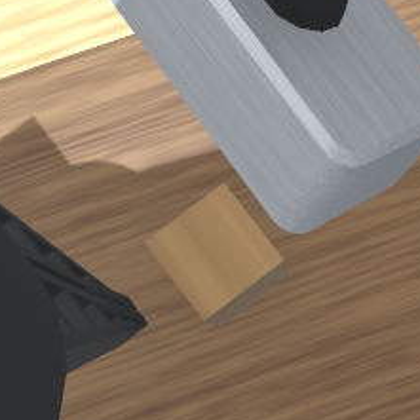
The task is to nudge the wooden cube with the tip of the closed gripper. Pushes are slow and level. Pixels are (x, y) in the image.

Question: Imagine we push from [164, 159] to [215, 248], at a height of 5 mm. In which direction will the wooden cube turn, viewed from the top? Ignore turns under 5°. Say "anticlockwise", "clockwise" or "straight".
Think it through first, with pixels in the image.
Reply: In the image, it goes mostly down.
The center of mass is at [221, 260]. Projected to the push's height, it's at [225, 265].
The push's line passes through the center of mass.
Pushing down, through the center of mass, slides it with almost no turn.
Answer: straight
